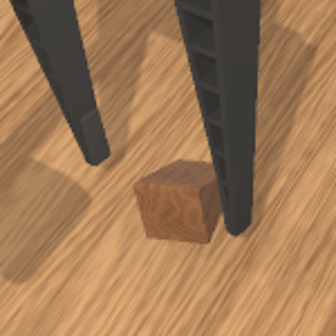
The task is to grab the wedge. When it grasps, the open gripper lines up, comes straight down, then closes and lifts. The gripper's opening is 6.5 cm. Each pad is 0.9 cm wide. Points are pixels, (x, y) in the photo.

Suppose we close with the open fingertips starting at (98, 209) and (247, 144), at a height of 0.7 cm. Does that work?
No.
